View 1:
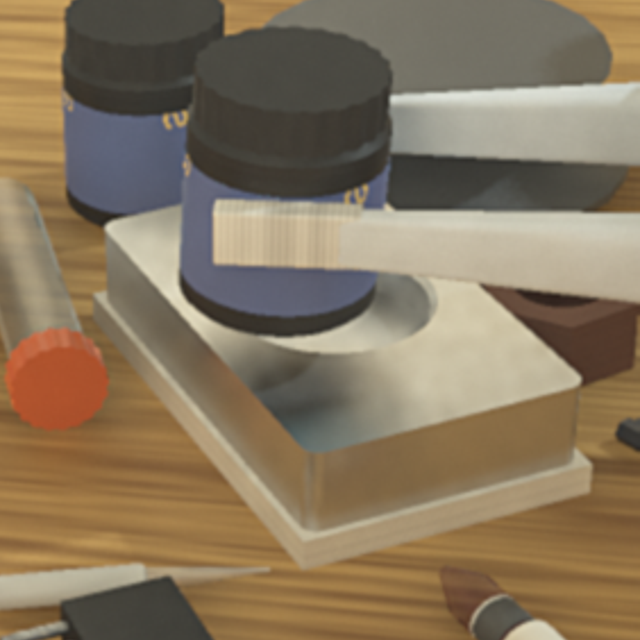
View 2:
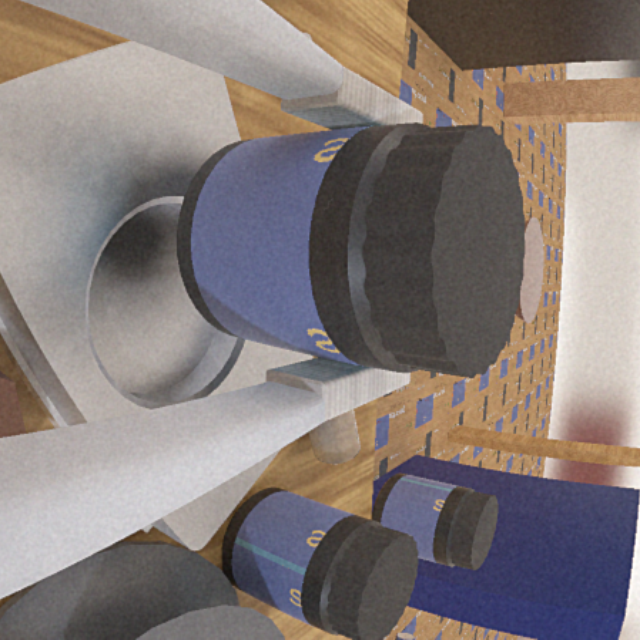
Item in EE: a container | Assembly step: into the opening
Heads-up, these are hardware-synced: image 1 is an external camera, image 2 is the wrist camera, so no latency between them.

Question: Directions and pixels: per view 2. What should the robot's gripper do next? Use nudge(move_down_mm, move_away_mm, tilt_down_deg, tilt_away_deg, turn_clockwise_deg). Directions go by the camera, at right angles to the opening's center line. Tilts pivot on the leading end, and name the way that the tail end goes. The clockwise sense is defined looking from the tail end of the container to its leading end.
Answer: nudge(18.9, -11.4, 0, 3, 0)

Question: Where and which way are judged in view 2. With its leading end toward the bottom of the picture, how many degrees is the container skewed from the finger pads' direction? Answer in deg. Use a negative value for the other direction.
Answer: 0
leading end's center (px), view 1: (275, 290)
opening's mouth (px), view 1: (331, 298)
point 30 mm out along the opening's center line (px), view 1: (334, 196)
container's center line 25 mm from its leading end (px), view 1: (282, 204)
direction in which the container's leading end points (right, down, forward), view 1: [0.03, 0.83, 0.56]
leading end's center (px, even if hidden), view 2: (252, 239)
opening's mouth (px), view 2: (179, 305)
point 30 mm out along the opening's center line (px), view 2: (266, 323)
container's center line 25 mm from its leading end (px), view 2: (329, 243)
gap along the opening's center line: 12 mm
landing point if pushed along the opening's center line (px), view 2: (219, 236)
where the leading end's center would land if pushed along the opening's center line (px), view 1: (275, 331)
